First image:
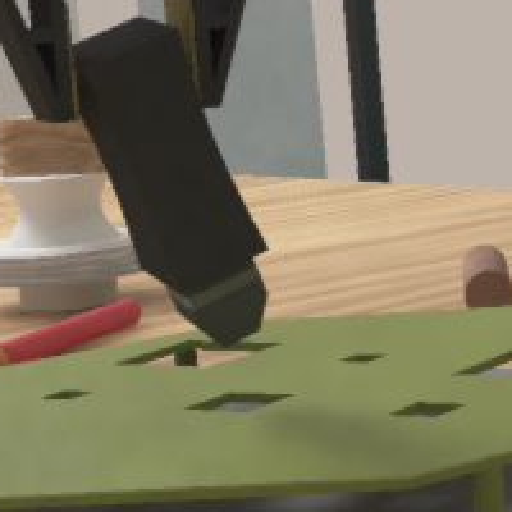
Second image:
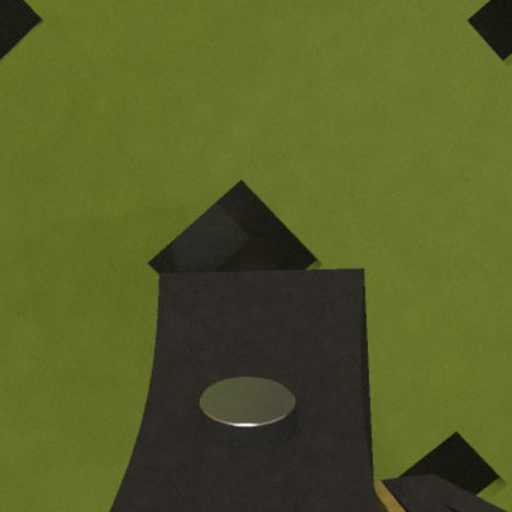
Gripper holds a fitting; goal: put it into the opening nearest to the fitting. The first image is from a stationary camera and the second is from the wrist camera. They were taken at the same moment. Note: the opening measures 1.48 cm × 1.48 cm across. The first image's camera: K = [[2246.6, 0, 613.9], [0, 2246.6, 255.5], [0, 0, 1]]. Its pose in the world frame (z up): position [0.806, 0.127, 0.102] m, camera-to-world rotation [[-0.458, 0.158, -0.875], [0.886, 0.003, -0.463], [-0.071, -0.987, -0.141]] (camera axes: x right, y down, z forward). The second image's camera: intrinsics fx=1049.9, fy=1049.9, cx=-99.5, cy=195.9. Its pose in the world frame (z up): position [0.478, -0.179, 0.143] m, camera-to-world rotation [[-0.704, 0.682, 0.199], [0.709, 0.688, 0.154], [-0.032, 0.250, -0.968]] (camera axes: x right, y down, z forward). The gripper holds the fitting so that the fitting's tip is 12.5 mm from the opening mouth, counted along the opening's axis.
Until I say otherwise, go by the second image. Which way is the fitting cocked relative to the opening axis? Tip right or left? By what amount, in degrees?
17.5 deg right
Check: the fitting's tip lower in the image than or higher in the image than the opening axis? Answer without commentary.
Lower
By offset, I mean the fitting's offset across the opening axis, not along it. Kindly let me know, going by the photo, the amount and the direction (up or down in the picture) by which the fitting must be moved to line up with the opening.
Up, 0.8 mm
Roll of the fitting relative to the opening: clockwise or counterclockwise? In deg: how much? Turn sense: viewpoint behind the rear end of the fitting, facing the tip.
35.5 deg clockwise
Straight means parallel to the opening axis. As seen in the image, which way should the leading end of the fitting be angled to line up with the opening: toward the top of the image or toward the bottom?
bottom
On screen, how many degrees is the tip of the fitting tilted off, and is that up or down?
8.0°, up
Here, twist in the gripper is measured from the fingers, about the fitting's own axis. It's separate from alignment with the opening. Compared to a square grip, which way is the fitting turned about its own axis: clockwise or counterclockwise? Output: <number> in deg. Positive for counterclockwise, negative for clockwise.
0.9
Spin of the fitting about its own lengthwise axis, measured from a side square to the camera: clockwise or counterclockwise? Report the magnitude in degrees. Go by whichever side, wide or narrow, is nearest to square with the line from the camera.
6.3 deg counterclockwise
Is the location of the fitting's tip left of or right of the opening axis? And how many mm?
0.6 mm right
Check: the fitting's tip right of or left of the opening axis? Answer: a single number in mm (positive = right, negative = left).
0.6
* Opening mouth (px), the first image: [238, 401]
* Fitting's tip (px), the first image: [236, 335]
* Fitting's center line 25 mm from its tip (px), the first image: [184, 214]
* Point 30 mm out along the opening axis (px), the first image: [223, 240]
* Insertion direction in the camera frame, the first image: [0.07, 0.99, 0.14]
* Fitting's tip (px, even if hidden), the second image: [271, 307]
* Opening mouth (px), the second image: [234, 264]
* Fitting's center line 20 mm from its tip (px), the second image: [266, 407]
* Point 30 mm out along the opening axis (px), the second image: [324, 365]
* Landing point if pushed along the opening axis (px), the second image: [239, 270]
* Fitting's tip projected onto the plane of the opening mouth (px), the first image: [242, 402]
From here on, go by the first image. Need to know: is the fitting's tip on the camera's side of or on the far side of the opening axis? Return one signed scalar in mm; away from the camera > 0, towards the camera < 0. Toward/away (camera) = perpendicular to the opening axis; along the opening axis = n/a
-0.7
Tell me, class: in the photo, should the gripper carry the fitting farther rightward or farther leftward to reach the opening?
It should carry it farther leftward.
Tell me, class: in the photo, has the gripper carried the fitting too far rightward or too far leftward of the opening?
It has carried it too far rightward.
